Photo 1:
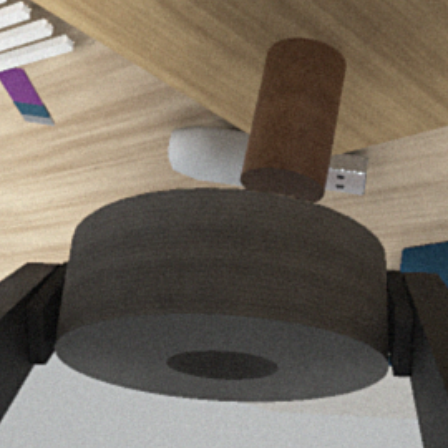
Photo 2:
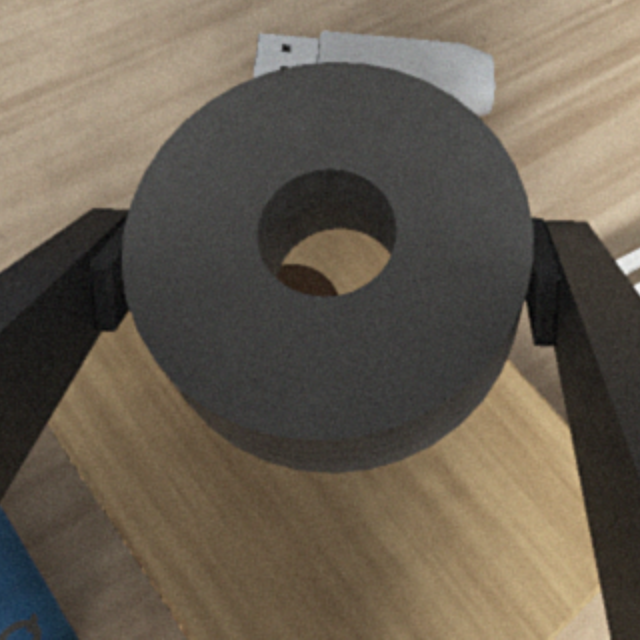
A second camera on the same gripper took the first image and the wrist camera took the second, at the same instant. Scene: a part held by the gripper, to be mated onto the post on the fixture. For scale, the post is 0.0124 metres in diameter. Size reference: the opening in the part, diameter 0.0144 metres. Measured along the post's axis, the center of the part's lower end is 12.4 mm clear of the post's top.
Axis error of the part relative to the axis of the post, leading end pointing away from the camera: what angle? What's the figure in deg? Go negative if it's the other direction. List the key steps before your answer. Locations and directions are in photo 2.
If it were straight, the part would be seen about 25° from end-on
It's seen about 22° from end-on
Its tail end leans 25 - 22 = 3° toward the camera, so its leading end points away from the camera
Final answer: +3

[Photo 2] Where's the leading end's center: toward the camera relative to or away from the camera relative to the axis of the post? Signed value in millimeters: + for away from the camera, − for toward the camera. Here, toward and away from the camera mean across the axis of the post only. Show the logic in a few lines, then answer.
Photo 2: leading end at [337, 285], post at [292, 307]
Photo 1: leading end at [229, 257], post at [282, 187]
Let g be the gap along the axis, d the offset away from photo 2's camera, and s the offset to the right in photo 2
s ≈ 5.1 mm
In photo 2 it looks 2.9 mm out along the axis: 0.4 g + 0.92 d - 0.05 s = 2.9
In photo 1 it looks 10.8 mm out along the axis: 0.92 g + 0.4 d + 0.03 s = 10.8
Solving: g = 12.4 mm, d = -2.0 mm
Final answer: -2.0

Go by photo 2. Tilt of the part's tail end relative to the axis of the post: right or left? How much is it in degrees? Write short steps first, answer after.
Leading end at [337, 285]
10 mm back along its center line: [330, 250]
If it were straight, that would be at [344, 246]
The difference has a component of 13.1 px left
At about 9.3 px/mm, that's 13.1 / 9.3 = 1.4 mm
Its tail end leans asin(1.4 / 10) = 8° that way, so its leading end points right
Final answer: 8° left

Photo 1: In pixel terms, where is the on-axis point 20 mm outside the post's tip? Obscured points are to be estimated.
[256, 321]

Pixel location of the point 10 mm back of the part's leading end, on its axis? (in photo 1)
[224, 328]

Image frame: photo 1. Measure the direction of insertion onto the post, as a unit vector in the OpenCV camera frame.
[0.18, -0.91, 0.38]

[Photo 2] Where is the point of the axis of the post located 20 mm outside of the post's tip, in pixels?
[298, 235]

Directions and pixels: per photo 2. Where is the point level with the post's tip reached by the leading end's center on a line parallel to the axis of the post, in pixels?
[330, 326]

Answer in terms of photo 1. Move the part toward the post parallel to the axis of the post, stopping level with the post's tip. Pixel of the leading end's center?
[247, 175]

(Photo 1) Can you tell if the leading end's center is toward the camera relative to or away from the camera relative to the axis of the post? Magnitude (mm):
1.4 mm toward

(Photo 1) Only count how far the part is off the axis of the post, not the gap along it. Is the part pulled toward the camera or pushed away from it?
pulled
